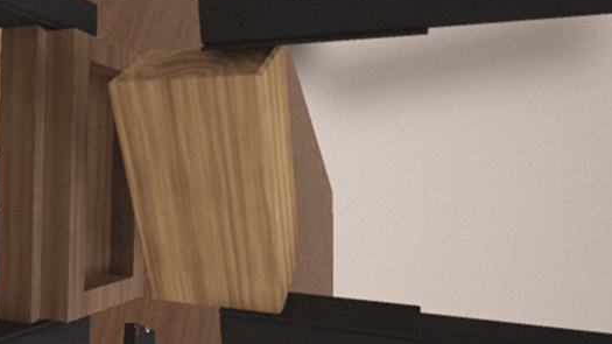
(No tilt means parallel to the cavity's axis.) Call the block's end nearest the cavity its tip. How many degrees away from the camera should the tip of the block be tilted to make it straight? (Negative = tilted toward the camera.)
2°
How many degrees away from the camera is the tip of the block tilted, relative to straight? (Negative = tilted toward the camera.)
-2°
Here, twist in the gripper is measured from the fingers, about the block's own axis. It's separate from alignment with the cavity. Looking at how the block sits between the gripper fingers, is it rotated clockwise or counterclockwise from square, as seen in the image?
Counterclockwise
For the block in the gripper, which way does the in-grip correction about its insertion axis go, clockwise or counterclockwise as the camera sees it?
clockwise
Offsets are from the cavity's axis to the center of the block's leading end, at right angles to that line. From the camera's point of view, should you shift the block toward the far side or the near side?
The far side
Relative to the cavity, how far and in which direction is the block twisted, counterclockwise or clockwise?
It's twisted 28° counterclockwise.
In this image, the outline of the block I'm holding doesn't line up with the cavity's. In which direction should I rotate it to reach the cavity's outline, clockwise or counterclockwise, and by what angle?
Clockwise, 28°.
